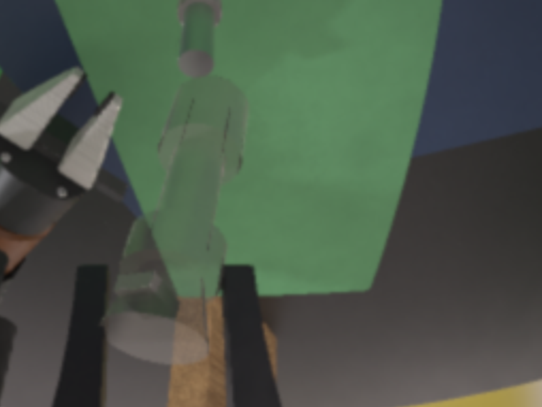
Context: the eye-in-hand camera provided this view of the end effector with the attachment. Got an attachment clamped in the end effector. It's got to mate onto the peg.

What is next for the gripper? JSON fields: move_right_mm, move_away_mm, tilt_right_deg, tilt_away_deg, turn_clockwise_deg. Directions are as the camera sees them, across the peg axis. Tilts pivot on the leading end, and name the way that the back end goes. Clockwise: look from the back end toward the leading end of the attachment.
{"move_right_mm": -5.1, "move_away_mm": -7.2, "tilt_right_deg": 7, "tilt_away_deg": 5, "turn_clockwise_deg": 0}
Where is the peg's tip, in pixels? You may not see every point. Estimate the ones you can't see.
(196, 64)
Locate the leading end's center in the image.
(211, 106)
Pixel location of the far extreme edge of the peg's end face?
(195, 77)
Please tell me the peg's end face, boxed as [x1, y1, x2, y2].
[178, 49, 213, 77]
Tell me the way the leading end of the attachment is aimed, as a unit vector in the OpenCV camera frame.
[0.22, -0.74, 0.63]
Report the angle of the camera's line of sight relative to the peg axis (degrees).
37 degrees
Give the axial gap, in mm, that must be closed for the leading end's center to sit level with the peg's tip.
10.9 mm
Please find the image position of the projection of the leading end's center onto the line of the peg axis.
(194, 86)
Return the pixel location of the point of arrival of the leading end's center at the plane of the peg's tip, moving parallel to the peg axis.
(211, 83)
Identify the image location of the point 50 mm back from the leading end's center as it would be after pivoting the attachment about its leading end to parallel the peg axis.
(205, 254)
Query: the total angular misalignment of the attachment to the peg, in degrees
9 degrees
